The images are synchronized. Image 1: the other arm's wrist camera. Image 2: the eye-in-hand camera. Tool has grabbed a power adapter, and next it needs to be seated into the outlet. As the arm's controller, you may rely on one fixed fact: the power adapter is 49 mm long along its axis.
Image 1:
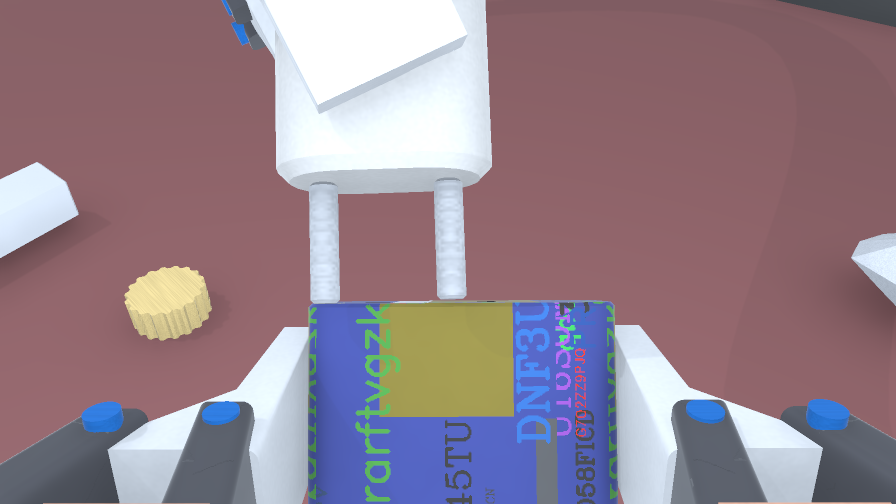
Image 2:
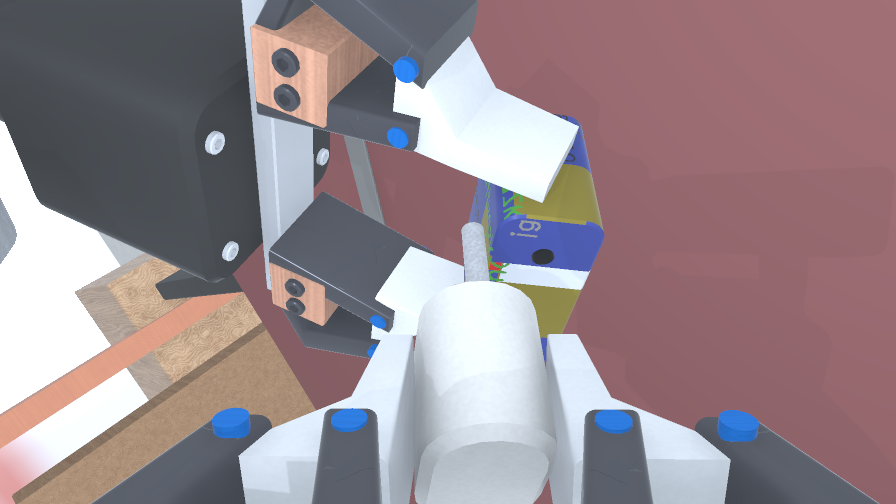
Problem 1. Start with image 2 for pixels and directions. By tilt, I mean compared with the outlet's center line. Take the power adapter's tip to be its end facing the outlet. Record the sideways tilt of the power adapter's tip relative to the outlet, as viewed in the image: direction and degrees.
Left, 3°
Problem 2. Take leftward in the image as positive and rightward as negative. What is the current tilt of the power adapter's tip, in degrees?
3°
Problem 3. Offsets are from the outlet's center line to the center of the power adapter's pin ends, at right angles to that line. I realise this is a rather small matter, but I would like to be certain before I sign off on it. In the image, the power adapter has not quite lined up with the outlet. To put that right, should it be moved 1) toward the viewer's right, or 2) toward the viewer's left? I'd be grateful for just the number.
1
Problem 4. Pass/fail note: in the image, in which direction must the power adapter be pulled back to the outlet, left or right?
Right
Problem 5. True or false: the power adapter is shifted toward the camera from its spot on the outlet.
True
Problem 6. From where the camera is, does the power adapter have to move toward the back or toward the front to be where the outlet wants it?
back
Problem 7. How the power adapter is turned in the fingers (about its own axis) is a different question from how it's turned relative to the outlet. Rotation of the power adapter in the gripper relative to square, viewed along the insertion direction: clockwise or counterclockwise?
Clockwise
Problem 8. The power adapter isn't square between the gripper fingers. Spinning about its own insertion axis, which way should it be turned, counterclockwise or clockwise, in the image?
counterclockwise
